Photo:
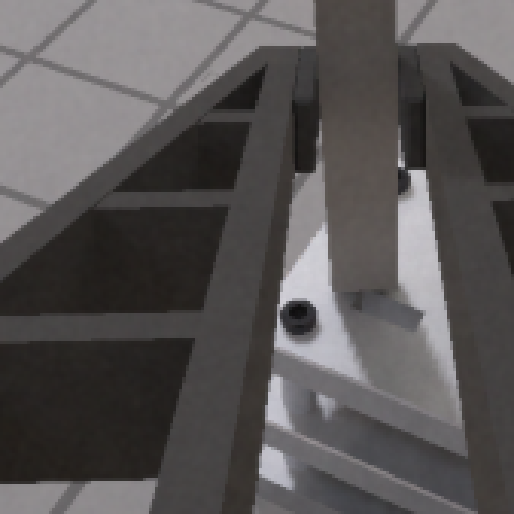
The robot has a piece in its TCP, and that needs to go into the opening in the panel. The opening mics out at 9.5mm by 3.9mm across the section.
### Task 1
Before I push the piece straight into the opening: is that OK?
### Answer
Not yet. Swing the piece's rear end 3° right, pivoting on its leading end. Turn it 27° clockwise, as seen from its rear end. Shift the piece 3.3 mm right and 4.1 mm toward the camera. Then guide it straight in.
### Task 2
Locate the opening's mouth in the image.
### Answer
[388, 309]
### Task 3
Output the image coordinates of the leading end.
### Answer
[365, 283]
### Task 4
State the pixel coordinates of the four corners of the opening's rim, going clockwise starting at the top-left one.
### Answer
[363, 287], [425, 312], [413, 332], [350, 307]
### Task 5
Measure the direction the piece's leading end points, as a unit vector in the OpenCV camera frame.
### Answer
[0.00, 0.78, 0.62]
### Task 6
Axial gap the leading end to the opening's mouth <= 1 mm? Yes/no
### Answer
Yes
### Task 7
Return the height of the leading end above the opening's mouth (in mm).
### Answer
0.4 mm
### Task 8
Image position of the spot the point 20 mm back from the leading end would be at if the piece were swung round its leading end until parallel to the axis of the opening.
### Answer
[369, 178]
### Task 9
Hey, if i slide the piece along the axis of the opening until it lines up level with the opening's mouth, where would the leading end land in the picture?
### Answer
[365, 285]
